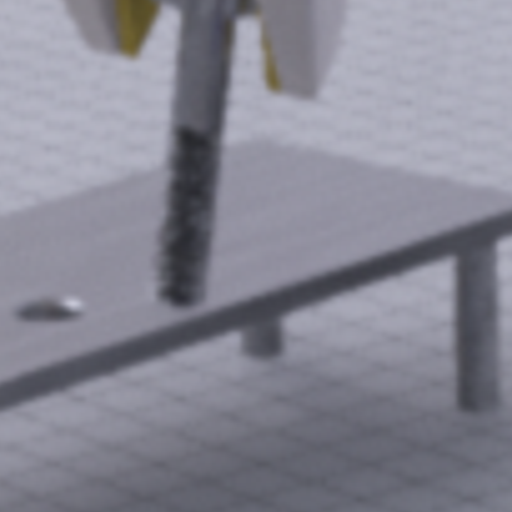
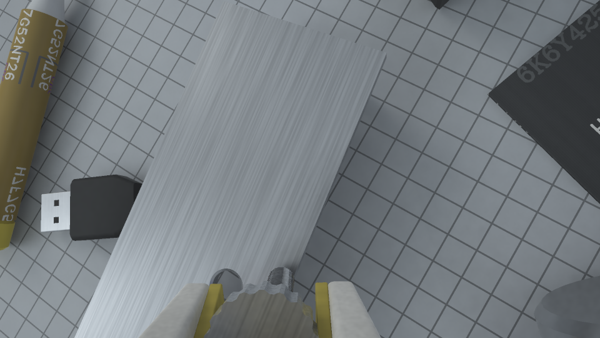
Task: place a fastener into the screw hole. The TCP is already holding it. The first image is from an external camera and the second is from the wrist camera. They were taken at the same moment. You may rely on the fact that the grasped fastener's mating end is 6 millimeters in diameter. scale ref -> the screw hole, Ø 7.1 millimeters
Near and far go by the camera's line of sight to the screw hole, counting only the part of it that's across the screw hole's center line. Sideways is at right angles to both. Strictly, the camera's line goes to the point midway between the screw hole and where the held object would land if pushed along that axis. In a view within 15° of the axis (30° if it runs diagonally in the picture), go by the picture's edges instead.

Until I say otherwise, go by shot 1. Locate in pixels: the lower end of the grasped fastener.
(177, 297)

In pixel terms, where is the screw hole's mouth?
(49, 310)

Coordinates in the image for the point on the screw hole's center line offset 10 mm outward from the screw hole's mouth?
(45, 218)

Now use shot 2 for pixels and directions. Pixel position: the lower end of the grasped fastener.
(281, 279)

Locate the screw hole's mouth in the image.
(225, 286)

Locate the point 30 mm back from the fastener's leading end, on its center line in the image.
(268, 324)

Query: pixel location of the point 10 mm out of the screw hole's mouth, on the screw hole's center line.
(208, 294)

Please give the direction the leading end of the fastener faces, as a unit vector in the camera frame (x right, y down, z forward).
[0.02, 0.06, 1.00]

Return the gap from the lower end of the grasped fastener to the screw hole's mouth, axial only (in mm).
2 mm

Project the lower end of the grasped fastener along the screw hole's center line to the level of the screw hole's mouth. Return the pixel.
(283, 278)

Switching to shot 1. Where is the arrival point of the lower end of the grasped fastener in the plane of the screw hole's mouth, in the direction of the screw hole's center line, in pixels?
(178, 313)

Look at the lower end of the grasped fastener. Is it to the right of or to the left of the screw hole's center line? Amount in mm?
right, 13 mm

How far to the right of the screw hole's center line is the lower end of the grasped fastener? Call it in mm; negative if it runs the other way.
+13

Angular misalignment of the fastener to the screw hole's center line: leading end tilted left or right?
left

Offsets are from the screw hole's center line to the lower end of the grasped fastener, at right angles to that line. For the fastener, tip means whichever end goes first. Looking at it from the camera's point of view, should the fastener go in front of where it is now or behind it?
behind

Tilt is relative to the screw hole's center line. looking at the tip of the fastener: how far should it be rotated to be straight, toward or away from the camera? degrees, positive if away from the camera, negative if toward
-8°

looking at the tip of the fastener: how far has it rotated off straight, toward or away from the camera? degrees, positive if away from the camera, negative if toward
+8°
